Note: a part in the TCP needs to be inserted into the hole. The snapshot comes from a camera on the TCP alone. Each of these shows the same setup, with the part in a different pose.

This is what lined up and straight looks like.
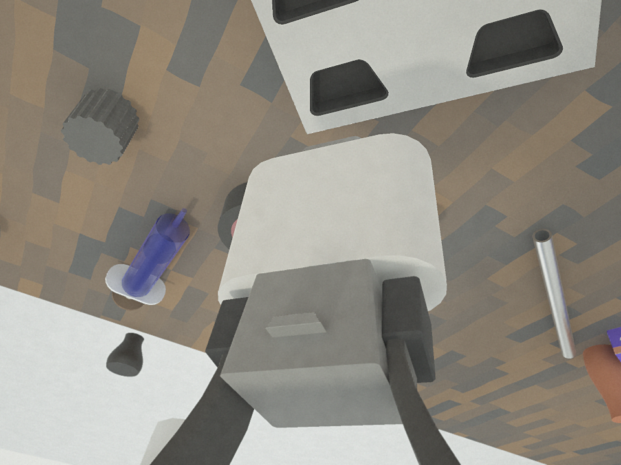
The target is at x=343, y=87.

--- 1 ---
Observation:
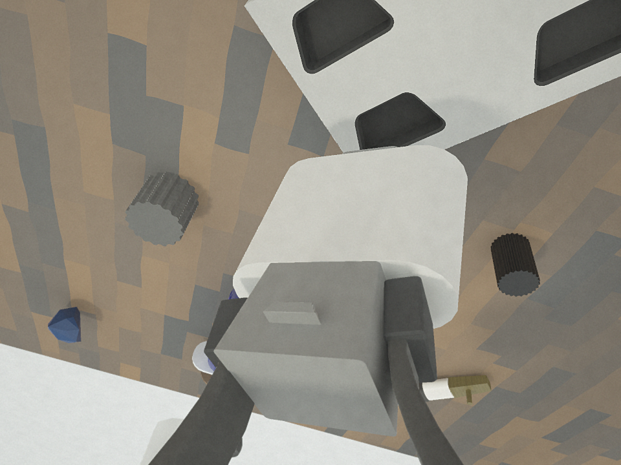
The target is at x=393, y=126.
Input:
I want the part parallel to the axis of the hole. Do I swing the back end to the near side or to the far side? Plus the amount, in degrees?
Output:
Near side, 2.0°
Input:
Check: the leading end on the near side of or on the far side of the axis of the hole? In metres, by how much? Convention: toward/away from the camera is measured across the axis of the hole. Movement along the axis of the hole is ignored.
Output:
Far side, 0.0039 m
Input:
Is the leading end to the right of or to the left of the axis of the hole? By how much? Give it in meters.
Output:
Left, 0.0052 m
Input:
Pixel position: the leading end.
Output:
x=374, y=169

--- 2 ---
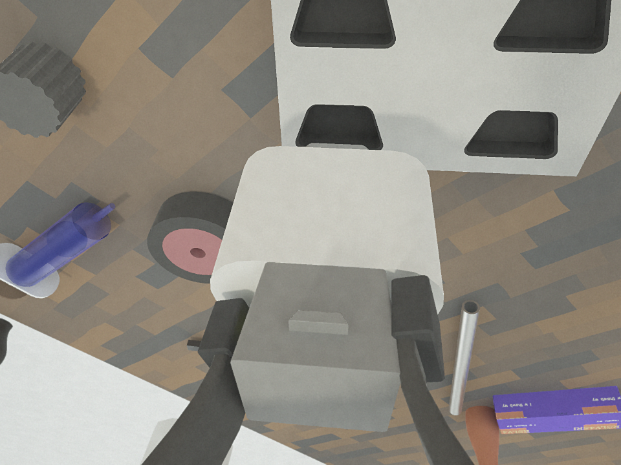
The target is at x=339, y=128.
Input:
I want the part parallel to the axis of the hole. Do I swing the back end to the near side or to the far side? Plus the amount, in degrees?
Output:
Near side, 0.1°
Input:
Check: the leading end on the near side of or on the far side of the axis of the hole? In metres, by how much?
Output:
0.0000 m
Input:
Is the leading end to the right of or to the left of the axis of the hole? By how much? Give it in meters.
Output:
0.0000 m
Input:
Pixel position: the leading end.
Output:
x=336, y=164

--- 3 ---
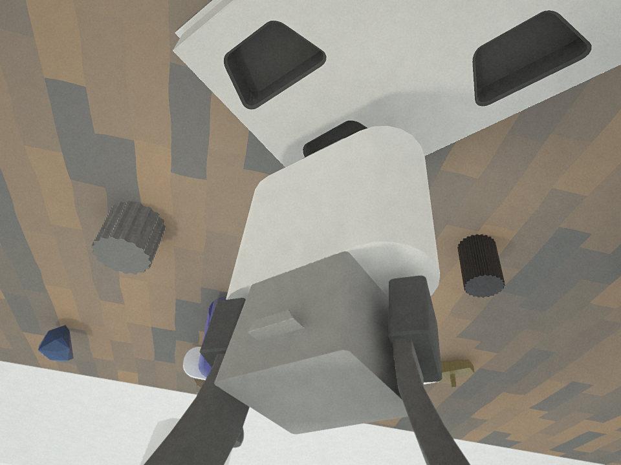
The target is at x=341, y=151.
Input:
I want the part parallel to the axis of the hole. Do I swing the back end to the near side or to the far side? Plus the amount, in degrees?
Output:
Far side, 2.0°
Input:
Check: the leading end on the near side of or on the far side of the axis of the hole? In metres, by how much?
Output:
Near side, 0.0022 m
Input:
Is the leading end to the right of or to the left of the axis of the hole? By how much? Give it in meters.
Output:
Left, 0.0015 m
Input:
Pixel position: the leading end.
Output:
x=335, y=166

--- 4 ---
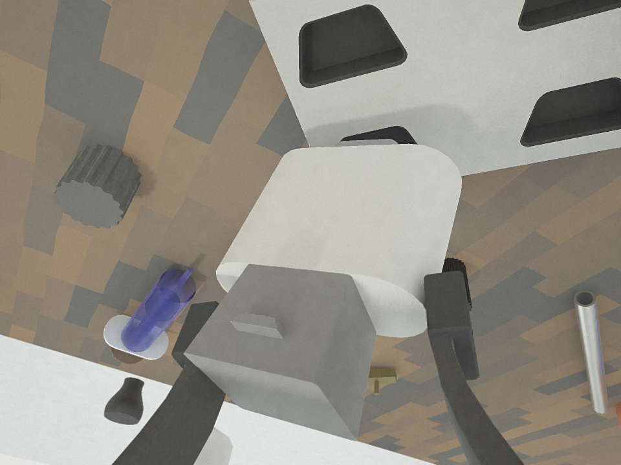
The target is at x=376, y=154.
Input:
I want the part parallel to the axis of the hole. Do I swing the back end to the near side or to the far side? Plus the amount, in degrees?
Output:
Near side, 2.9°
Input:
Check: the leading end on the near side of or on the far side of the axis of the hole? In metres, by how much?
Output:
Near side, 0.0059 m
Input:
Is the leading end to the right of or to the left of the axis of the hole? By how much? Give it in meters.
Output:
Left, 0.0017 m
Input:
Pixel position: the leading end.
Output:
x=371, y=160

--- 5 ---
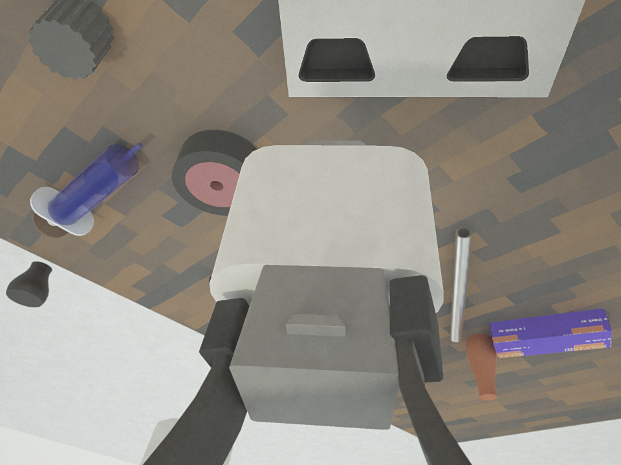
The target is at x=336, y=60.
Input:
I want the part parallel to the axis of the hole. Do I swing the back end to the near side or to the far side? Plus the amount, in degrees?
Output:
Far side, 2.1°
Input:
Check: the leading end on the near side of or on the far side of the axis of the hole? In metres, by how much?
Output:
Near side, 0.0003 m
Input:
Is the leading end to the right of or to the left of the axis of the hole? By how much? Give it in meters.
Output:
Right, 0.0026 m
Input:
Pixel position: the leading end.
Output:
x=334, y=160

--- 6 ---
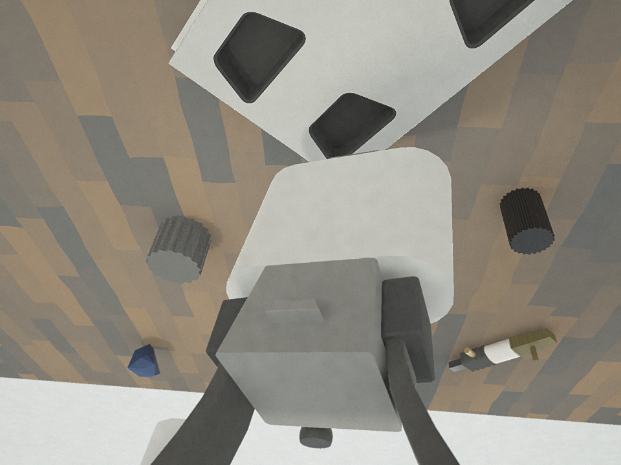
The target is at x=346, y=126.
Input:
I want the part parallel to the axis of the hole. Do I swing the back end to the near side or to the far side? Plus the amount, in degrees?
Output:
Far side, 5.3°
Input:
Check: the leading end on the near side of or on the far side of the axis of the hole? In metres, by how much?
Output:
Far side, 0.0055 m
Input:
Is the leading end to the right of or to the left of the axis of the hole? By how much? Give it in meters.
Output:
Right, 0.0052 m
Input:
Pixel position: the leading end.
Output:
x=359, y=174

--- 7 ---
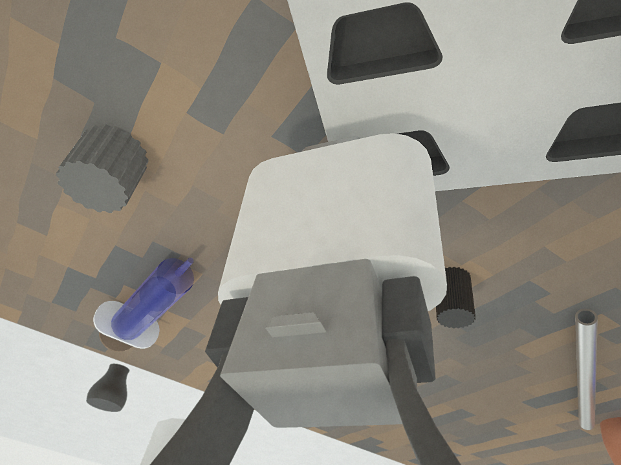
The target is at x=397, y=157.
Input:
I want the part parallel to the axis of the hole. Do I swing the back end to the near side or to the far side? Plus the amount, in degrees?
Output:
Far side, 0.3°
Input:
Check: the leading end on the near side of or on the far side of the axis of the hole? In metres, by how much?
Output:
Near side, 0.0014 m
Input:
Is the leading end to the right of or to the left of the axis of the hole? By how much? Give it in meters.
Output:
Left, 0.0193 m
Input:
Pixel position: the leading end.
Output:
x=337, y=161
